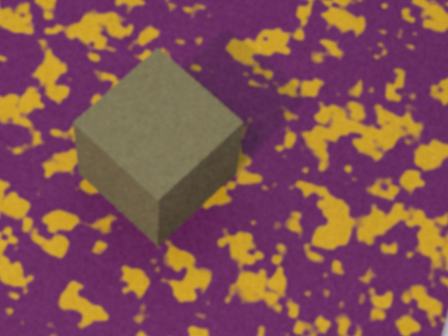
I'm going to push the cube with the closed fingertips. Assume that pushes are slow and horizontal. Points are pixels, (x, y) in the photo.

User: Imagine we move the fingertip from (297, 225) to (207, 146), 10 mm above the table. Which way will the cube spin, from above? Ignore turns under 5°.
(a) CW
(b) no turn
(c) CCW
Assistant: c
